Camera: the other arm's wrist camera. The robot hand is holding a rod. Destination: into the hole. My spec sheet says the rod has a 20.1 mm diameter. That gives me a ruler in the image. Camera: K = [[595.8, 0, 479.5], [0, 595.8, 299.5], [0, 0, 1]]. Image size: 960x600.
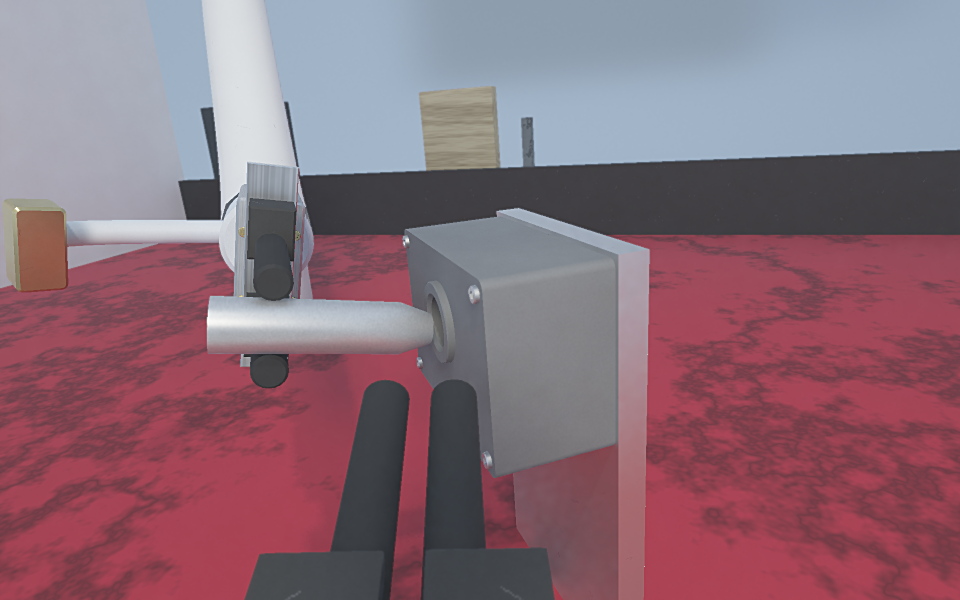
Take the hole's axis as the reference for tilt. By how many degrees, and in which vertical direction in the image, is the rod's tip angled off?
11° down
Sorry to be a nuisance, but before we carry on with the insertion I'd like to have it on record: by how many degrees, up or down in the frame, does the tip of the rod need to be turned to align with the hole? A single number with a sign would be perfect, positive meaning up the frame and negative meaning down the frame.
+11°
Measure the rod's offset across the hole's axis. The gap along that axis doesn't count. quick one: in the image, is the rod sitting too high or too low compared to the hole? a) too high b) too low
b
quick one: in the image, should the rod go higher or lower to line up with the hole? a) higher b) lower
a
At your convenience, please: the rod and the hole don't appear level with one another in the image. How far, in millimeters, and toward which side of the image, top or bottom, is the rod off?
Toward the bottom, 2 mm
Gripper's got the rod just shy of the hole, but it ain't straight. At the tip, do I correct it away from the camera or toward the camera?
Toward
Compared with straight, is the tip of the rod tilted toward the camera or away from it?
The tip is tilted 4° away from the camera.
